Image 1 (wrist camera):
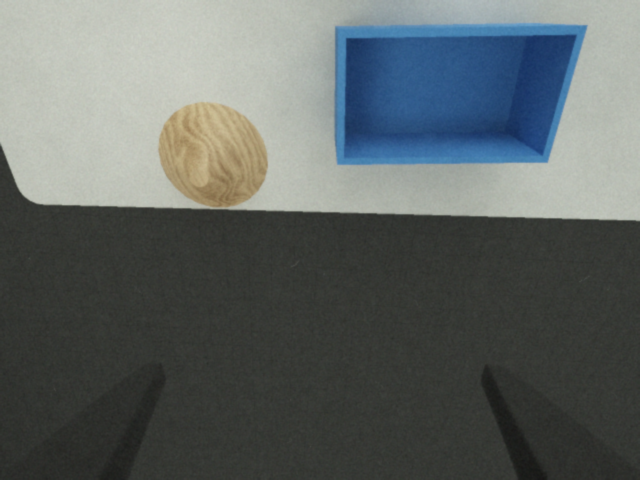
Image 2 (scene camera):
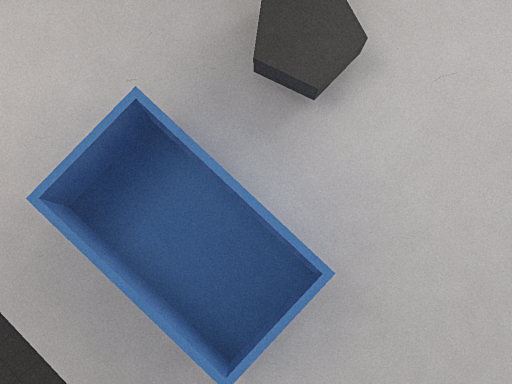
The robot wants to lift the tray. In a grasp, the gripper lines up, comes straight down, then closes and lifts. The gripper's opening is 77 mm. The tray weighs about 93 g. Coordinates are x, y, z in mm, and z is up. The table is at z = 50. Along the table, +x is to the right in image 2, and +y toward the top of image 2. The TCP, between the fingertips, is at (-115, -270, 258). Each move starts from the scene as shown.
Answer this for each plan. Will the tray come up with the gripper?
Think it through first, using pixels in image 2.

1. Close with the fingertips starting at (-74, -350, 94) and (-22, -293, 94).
Open fingertips: (110, 365) and (226, 237)
Their height above the table: 44 mm
Way in: clear.
The fingers overlap it by 12 mm from their tips.
Width at the pads: 3 mm
Once gripped, the pads press on it head-on.
Weight: about 93 g
Center of mass: (186, 238), 36 mm horizontally from the middle of where it's gripped
The pads can hold that.
Answer: Yes.

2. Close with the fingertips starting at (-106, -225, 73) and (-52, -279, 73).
Open fingertips: (58, 100) and (167, 210)
Their height above the table: 23 mm
Way in: clear.
The fingers overlap it by 33 mm from their tips.
Width at the pads: 3 mm
Once gripped, the pads press on it head-on.
Weight: about 93 g
Center of mass: (186, 238), 59 mm horizontally from the middle of where it's gripped
The pads can hold that.
Answer: Yes.

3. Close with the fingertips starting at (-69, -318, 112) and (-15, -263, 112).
Open fingertips: (115, 295) and (242, 167)
Their height above the table: 62 mm
Way in: clear.
Between the pads: nothing. They close 6 mm short of it.
Answer: No.

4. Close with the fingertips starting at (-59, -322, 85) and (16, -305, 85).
Open fingertips: (146, 301) and (308, 264)
Their height above the table: 35 mm
Way in: a finger hits the tray at (317, 269).
Answer: No.

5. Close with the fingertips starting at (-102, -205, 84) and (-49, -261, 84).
Open fingertips: (61, 55) and (171, 169)
Their height above the table: 34 mm
Way in: clear.
The fingers overlap it by 22 mm from their tips.
Width at the pads: 4 mm
Once gripped, the pads press on it head-on.
Weight: about 93 g
Center of mass: (186, 238), 62 mm horizontally from the middle of where it's gripped
The pads can hold that.
Answer: Yes.
